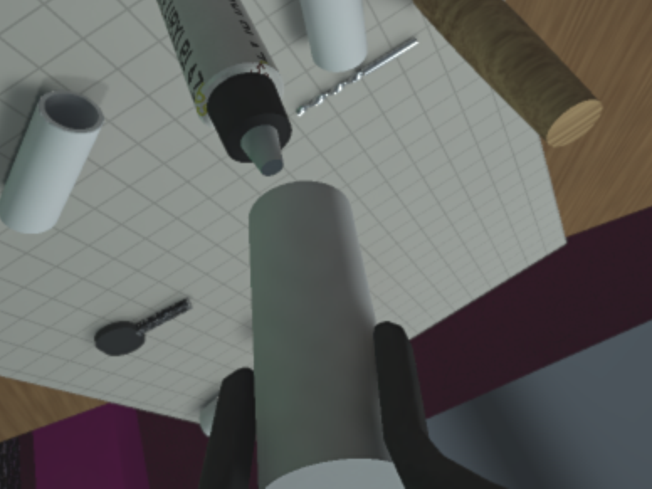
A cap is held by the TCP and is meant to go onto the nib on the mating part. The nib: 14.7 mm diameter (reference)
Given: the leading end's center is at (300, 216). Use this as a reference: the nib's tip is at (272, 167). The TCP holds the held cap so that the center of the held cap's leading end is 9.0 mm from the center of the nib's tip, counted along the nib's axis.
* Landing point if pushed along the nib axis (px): (283, 178)
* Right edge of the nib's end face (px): (283, 162)
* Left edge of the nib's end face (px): (261, 173)
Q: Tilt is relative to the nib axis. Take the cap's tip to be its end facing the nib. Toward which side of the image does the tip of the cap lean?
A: Right
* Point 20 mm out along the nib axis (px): (313, 259)
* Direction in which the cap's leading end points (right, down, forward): [-0.11, -0.60, 0.79]
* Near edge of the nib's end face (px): (269, 161)
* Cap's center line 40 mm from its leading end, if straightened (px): (408, 453)
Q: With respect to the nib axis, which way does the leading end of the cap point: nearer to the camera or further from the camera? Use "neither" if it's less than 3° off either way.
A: Further
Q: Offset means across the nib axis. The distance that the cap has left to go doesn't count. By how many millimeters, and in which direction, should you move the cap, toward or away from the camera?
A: 4.4 mm toward the camera
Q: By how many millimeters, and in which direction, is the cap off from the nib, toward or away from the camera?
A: 4.4 mm away from the camera
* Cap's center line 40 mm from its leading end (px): (331, 463)
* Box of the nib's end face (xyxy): [260, 159, 283, 176]
